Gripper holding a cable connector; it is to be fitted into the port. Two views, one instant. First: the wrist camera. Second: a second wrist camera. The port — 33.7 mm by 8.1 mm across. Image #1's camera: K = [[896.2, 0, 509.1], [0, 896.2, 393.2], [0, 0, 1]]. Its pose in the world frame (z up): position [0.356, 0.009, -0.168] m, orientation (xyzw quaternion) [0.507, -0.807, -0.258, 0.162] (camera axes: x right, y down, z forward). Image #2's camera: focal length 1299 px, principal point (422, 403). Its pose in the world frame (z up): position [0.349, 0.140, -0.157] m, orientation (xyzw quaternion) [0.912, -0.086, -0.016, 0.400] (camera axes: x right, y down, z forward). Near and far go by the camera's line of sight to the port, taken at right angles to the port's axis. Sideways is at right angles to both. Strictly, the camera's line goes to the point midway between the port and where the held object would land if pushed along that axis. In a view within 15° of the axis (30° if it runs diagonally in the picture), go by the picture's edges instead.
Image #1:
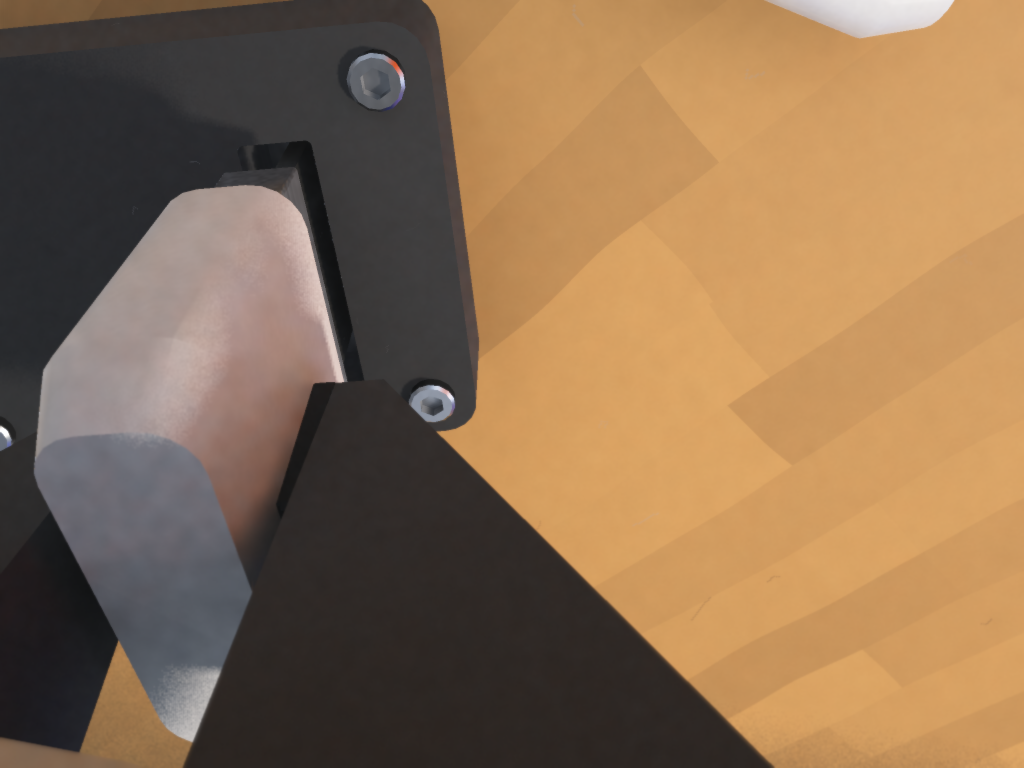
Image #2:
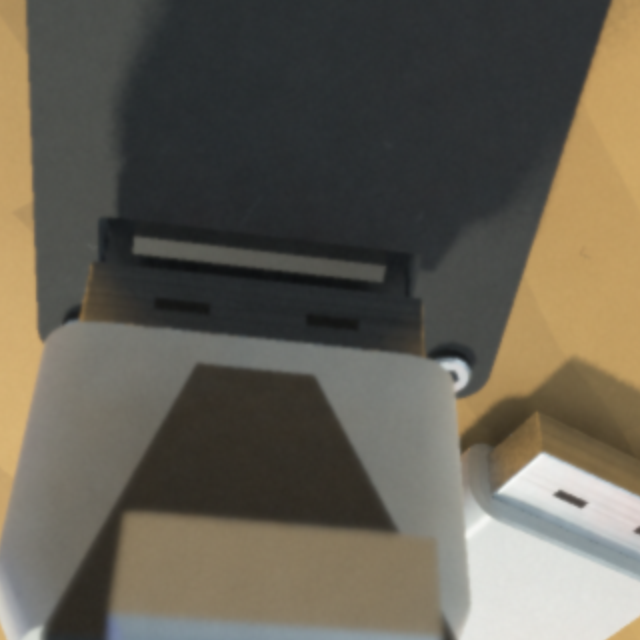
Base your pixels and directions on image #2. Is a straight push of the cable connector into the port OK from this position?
Yes. It's lined up and straight, so slide it straight in.

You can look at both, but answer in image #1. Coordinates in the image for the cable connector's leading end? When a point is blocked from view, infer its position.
(296, 311)

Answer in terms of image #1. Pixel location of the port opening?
(307, 282)

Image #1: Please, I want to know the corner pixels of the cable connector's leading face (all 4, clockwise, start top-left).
(222, 172), (296, 165), (358, 426), (296, 431)

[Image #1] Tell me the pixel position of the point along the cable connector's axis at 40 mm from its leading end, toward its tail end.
(193, 579)

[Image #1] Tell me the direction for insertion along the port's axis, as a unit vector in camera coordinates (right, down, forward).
[0.00, -0.58, 0.81]

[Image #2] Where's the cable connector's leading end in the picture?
(256, 306)

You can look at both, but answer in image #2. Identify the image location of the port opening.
(260, 264)

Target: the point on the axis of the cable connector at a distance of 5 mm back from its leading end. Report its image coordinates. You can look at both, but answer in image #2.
(254, 340)

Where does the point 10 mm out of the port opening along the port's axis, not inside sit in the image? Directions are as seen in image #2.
(255, 330)

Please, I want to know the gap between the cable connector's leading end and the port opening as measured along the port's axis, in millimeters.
6.5 mm

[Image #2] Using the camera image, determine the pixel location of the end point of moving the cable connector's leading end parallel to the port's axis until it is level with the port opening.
(259, 264)

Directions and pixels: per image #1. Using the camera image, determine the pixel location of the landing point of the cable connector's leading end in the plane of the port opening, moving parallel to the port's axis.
(307, 283)
